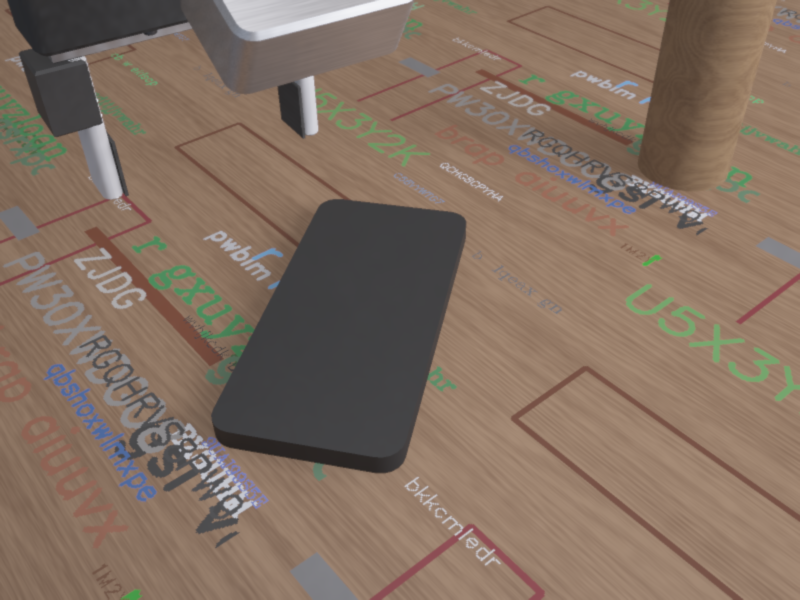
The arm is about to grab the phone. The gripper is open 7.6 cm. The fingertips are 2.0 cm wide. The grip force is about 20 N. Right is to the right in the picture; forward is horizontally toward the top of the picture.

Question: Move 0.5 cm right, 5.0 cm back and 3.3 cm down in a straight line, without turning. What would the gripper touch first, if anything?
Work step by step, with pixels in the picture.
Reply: Path of the gripper's tip: (210, 155) to (214, 295)
Height above the table: 5.7 cm to 2.3 cm
Nothing is in the way.
Answer: Nothing
